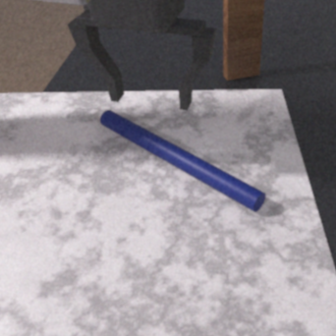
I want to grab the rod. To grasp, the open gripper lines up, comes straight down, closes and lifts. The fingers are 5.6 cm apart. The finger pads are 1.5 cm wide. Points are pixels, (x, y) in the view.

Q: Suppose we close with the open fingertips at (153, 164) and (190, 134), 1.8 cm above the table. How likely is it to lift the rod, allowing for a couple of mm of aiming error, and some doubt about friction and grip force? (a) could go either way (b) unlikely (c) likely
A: b
